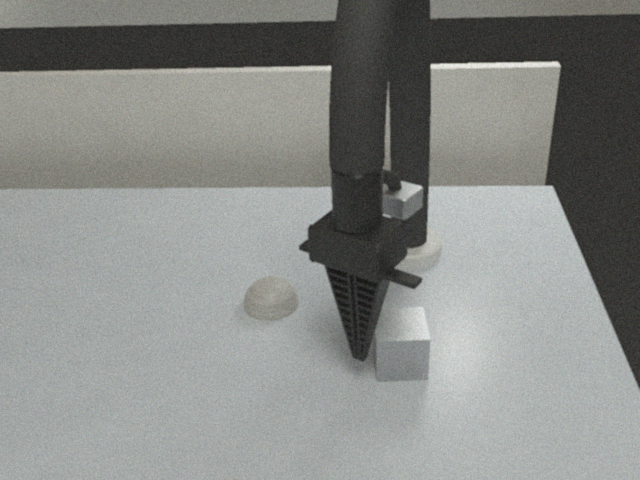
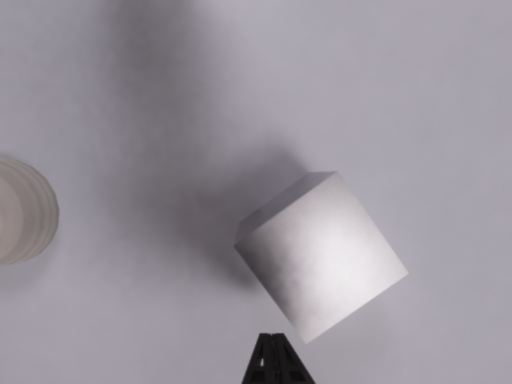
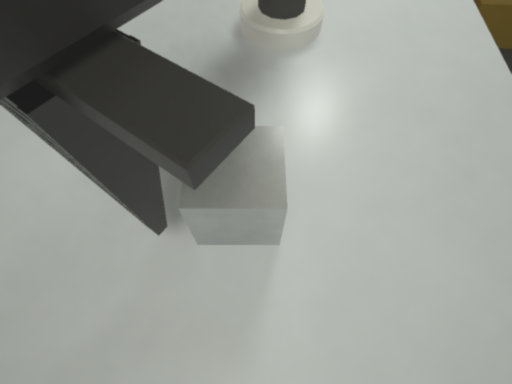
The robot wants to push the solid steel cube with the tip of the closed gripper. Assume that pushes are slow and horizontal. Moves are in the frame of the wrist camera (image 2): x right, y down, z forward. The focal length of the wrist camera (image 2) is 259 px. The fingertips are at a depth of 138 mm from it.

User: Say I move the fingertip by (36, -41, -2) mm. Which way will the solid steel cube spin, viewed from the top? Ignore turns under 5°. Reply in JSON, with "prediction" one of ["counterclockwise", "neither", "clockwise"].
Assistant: {"prediction": "counterclockwise"}

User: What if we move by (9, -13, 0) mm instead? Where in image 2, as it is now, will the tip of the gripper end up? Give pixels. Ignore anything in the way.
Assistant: (288, 315)

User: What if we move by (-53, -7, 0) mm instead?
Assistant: (171, 326)

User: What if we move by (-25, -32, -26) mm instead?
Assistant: (217, 299)

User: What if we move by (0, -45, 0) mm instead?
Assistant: (271, 255)

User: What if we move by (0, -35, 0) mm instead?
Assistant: (271, 272)
